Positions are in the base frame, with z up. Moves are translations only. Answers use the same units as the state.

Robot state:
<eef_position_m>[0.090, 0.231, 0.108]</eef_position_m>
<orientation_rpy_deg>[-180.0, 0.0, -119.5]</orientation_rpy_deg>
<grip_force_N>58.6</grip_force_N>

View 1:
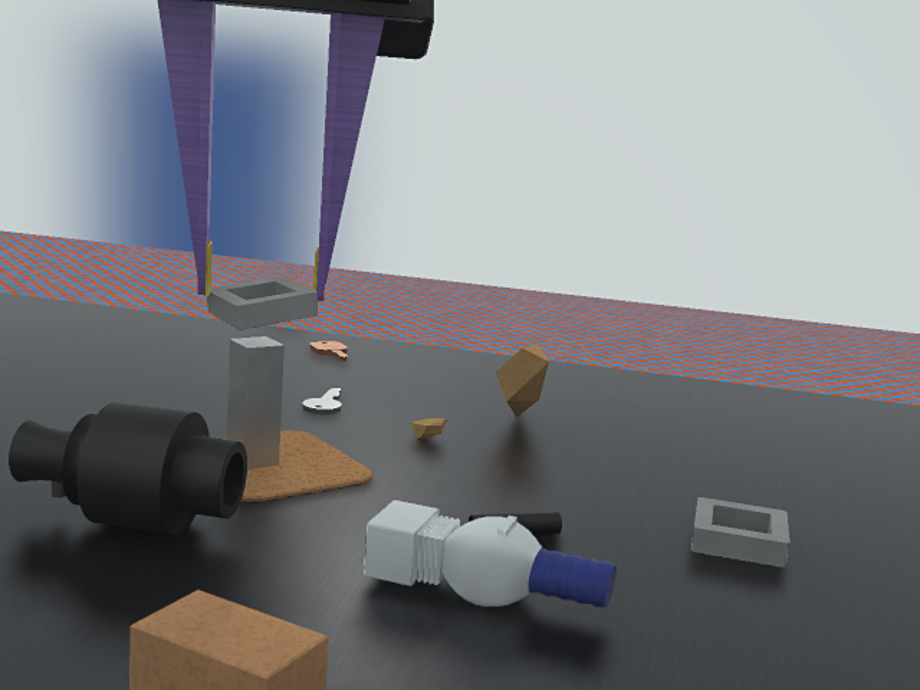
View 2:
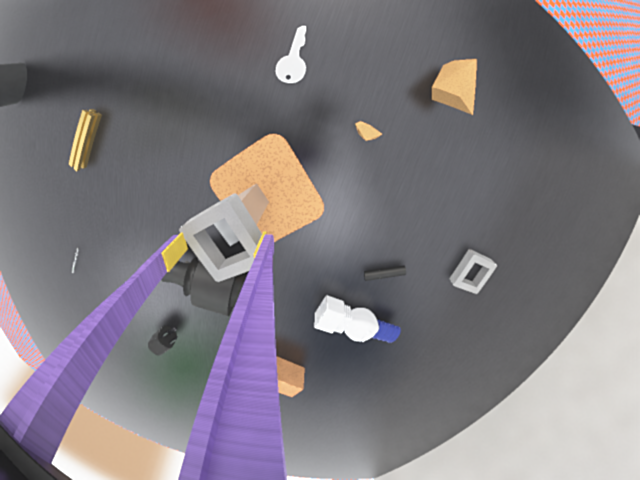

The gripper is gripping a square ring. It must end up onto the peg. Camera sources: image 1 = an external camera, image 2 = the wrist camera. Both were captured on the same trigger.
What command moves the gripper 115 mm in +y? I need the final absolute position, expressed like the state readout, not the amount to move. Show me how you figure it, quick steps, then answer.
Now at [0.090, 0.231, 0.108]
Move by [0.000, 0.115, 0.000]
x: 0.090 + 0.000 = 0.090
y: 0.231 + 0.115 = 0.346
z: 0.108 + 0.000 = 0.108
Answer: [0.090, 0.346, 0.108]
